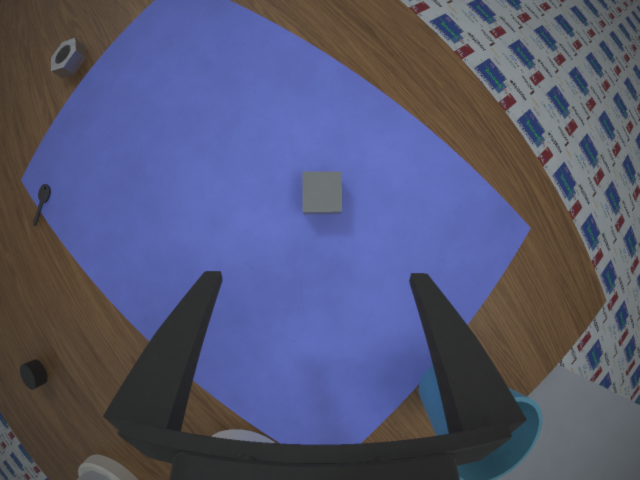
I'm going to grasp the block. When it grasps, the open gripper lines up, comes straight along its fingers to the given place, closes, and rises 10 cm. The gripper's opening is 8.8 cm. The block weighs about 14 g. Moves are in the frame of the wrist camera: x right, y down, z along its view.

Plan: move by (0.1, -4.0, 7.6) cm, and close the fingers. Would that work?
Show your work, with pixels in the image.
Open fingertips: (256, 207) and (380, 208)
Their height above the table: 1.4 cm
Way in: clear.
The fingers overlap it by 0.8 cm from their tips.
Width at the pads: 2.6 cm
Once gripped, the pads press on it head-on.
Weight: about 14 g
Center of mass: (321, 193)
The pads can hold that.
Answer: Yes

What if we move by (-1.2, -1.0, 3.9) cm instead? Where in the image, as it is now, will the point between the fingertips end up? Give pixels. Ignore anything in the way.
(295, 252)

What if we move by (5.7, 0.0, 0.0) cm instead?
(435, 275)
